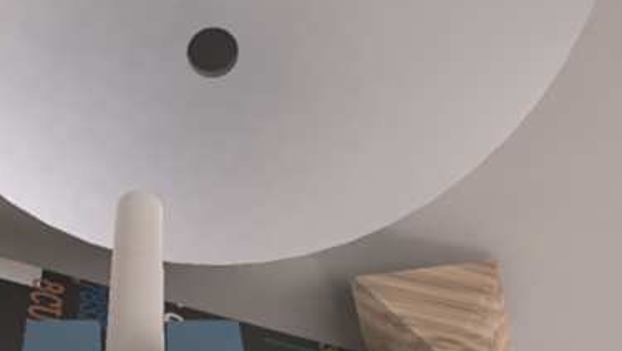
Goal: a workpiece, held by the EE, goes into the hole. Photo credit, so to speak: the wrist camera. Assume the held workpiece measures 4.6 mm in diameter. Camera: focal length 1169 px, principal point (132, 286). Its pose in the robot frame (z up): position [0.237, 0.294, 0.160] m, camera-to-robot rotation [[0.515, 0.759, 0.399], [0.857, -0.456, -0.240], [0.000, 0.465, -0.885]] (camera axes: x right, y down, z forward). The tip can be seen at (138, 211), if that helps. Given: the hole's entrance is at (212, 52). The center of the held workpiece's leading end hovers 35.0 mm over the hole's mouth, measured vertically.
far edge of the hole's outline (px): (215, 77)
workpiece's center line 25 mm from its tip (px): (135, 342)
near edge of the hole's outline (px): (210, 27)
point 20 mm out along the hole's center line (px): (224, 106)
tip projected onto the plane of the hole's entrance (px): (137, 97)
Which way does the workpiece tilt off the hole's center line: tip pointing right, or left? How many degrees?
right, 1 deg
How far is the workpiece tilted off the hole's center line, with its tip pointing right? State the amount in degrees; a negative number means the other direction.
1
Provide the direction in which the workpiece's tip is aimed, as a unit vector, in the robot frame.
[0.00, 0.02, -1.00]
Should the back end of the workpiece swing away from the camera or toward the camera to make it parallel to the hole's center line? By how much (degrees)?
toward, 1 deg
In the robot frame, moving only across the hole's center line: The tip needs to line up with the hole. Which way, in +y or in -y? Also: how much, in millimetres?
+y, 11 mm
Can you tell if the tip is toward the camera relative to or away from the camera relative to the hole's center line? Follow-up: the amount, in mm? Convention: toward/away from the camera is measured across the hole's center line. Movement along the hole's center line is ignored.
away, 5 mm
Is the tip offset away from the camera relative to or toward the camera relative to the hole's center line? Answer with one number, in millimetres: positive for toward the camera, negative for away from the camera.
-5
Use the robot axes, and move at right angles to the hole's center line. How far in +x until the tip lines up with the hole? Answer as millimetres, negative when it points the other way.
0
